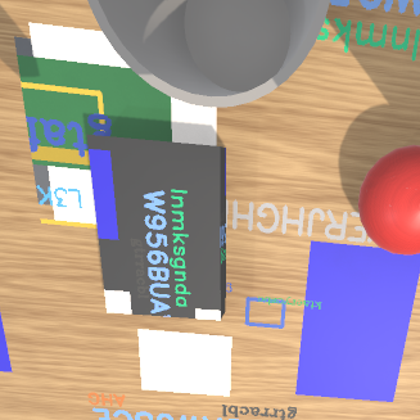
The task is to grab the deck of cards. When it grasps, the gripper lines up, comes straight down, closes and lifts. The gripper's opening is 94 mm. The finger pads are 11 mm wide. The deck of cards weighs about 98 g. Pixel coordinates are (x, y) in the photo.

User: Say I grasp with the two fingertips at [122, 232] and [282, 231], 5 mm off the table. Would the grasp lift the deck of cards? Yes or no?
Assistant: No
